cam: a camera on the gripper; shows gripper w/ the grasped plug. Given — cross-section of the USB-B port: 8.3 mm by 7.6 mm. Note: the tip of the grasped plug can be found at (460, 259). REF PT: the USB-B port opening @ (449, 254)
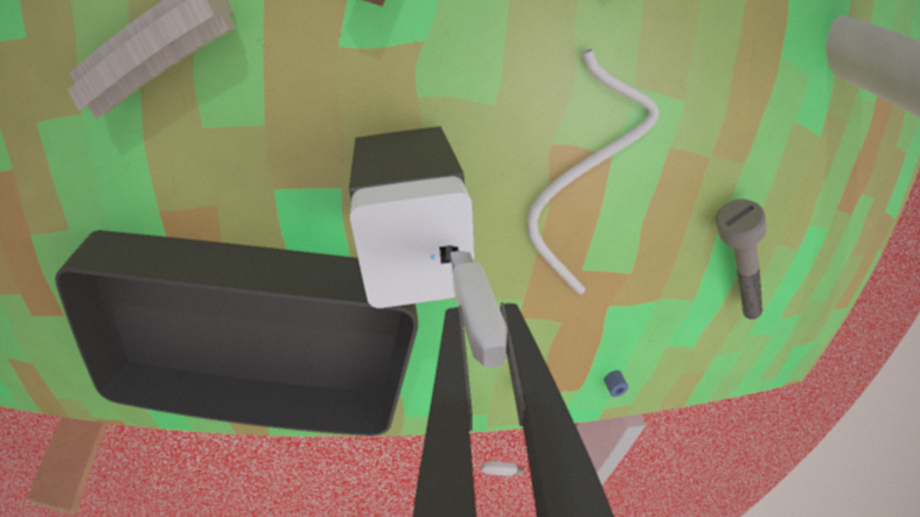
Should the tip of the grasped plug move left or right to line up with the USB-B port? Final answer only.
left
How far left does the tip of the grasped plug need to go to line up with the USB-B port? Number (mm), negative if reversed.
3.5
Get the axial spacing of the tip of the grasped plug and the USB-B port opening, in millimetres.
7.1 mm
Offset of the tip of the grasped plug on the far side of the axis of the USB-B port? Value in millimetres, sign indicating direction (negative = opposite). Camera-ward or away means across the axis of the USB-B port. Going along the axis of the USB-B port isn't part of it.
-1.1
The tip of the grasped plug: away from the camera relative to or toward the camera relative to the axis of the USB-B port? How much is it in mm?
toward, 1.1 mm
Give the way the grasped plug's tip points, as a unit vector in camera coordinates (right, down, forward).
[-0.12, -0.60, 0.79]
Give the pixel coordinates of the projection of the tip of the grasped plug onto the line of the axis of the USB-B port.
(452, 264)
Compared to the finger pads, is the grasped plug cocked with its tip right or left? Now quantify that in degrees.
left, 7.1 deg
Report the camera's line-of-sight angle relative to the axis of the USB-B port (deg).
33.9 deg
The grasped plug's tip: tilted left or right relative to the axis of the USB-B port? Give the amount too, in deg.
left, 1.5 deg
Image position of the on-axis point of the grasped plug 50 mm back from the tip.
(494, 357)
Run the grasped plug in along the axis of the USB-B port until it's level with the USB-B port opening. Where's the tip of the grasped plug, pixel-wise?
(457, 249)
